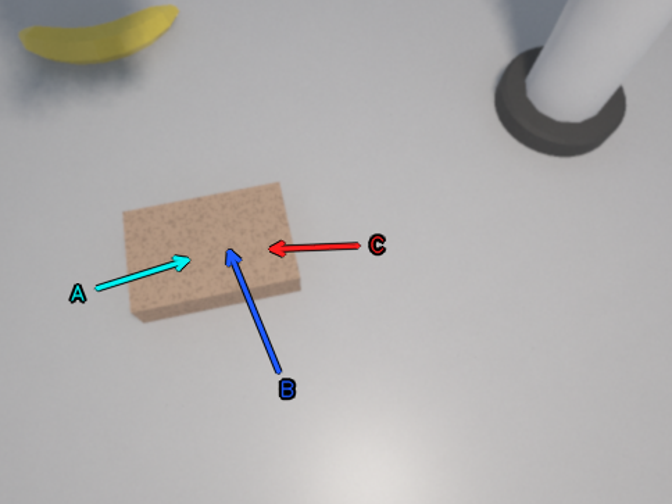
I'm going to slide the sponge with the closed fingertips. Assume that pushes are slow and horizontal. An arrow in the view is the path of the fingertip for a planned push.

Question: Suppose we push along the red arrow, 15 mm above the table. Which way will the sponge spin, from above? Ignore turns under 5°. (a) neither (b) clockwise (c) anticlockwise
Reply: a
